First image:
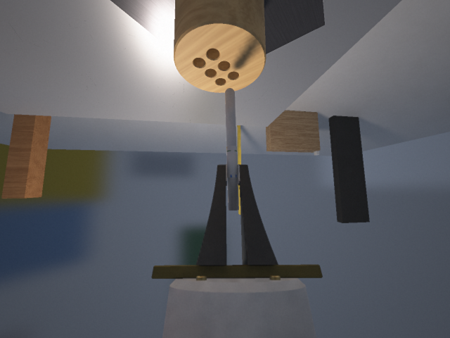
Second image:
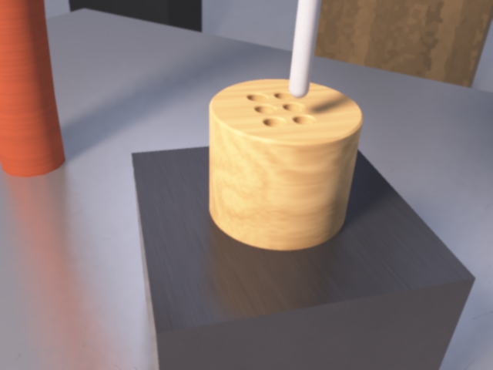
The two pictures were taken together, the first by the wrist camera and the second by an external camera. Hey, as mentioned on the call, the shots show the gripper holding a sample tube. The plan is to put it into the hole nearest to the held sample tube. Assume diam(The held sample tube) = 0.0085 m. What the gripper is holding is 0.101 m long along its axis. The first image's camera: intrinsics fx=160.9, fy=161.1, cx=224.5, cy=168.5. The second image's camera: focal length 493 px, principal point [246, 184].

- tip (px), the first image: [229, 88]
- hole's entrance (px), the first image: [233, 75]
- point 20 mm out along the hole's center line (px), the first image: [233, 98]
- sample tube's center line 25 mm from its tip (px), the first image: [230, 117]
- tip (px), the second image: [297, 97]
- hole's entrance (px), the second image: [304, 119]
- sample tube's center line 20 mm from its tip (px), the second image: [303, 51]
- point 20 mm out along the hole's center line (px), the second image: [309, 75]
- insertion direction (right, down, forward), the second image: [-0.04, 0.84, 0.54]
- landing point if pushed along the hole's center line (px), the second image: [295, 119]
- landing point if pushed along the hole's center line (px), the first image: [229, 77]

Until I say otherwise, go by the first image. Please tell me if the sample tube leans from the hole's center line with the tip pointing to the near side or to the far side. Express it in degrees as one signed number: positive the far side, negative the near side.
-1

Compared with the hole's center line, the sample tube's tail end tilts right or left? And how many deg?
1° right

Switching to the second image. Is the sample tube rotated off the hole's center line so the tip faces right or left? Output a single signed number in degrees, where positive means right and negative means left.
-1
